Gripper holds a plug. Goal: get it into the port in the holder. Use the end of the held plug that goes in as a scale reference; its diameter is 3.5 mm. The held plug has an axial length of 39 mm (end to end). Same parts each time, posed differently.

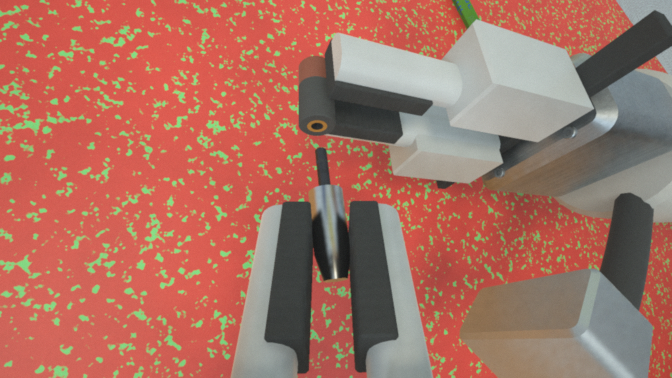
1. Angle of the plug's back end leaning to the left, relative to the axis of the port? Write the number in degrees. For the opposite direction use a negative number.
-4

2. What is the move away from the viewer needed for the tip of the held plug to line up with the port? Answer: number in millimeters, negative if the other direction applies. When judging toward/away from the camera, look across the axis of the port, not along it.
+0.8
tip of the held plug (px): [320, 149]
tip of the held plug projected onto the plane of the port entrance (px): [319, 124]
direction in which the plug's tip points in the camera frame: [-0.12, -0.92, 0.39]

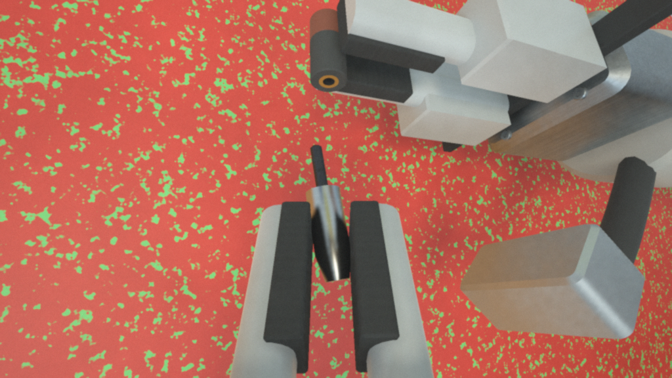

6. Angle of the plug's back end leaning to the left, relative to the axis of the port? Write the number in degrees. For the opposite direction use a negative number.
-8

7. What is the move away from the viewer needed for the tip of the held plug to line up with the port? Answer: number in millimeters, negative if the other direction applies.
-0.7
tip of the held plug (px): [315, 146]
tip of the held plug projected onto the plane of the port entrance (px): [314, 83]
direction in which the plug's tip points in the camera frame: [-0.17, -0.94, 0.29]

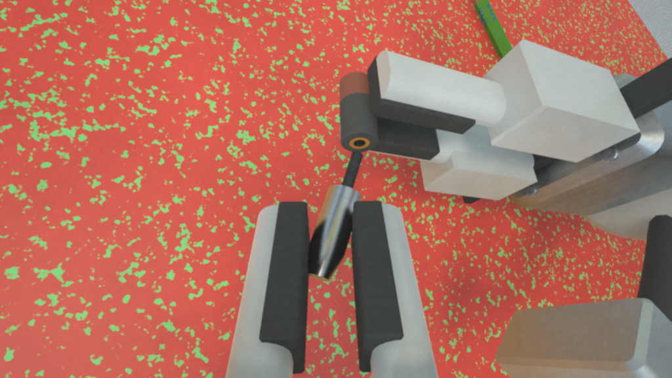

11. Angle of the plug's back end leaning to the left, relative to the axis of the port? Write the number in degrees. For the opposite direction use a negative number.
+18

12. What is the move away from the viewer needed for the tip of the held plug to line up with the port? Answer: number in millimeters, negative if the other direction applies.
+1.1
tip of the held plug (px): [357, 153]
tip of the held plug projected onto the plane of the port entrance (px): [357, 141]
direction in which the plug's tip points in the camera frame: [0.29, -0.87, 0.41]

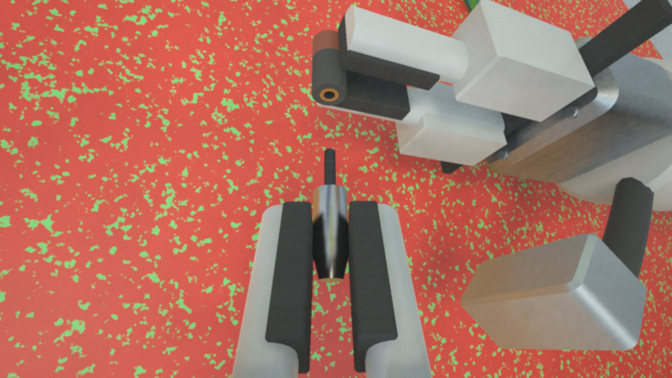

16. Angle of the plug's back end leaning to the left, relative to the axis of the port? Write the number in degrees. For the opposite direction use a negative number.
0

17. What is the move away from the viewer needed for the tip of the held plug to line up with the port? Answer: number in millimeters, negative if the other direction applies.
0.0
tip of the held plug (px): [329, 150]
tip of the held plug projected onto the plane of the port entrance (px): [329, 95]
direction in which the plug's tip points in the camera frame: [-0.02, -0.91, 0.42]

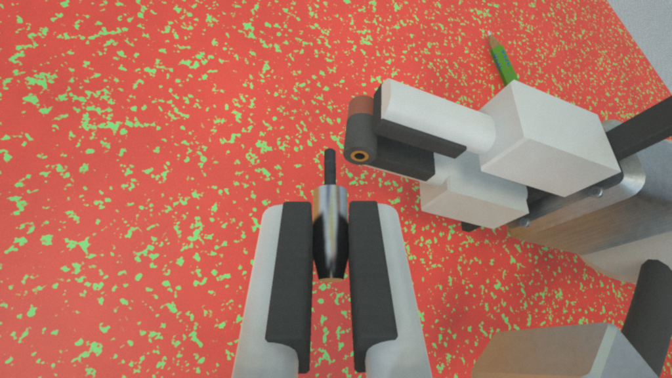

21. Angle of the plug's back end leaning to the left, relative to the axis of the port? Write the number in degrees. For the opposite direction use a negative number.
-7

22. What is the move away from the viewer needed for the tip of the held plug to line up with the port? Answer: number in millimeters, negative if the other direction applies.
+13.4
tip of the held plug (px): [329, 150]
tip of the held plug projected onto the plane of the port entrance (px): [332, 128]
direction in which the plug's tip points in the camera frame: [-0.02, -0.91, 0.42]

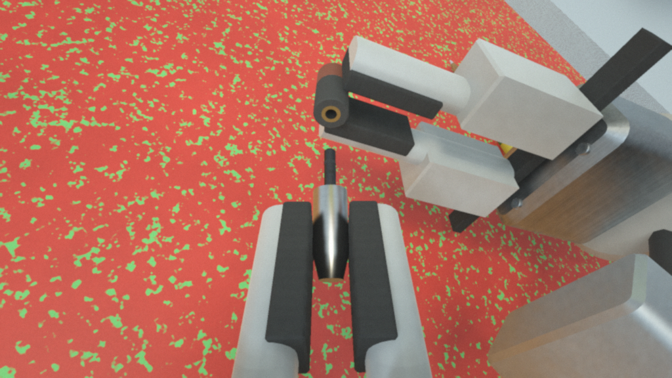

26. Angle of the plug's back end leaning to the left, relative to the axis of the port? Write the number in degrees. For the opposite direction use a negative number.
-3

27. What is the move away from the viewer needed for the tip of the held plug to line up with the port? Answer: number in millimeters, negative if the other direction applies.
-3.1
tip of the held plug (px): [329, 150]
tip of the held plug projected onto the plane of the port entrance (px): [331, 122]
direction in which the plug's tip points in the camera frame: [-0.02, -0.91, 0.42]

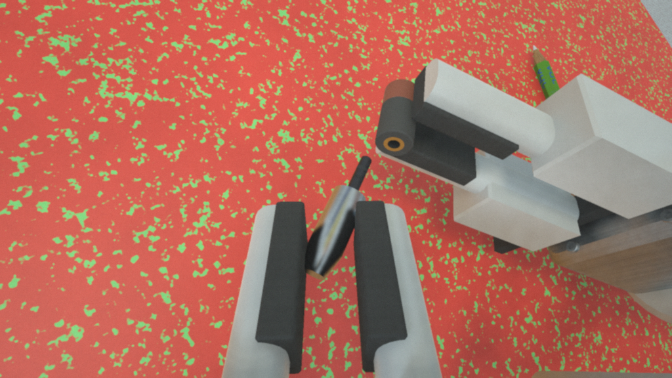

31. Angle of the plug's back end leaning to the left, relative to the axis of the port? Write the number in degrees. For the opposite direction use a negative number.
+11

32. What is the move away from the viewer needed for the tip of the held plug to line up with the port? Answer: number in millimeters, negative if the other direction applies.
-2.2
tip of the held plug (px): [367, 158]
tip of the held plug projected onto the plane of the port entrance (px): [369, 145]
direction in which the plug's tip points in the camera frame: [0.39, -0.80, 0.45]

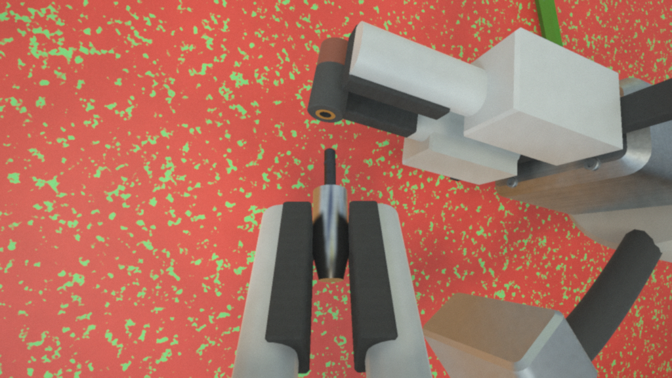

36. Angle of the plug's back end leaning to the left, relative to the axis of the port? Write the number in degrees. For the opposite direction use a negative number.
-9
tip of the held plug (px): [329, 150]
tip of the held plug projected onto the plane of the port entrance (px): [336, 116]
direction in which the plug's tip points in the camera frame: [-0.02, -0.91, 0.42]
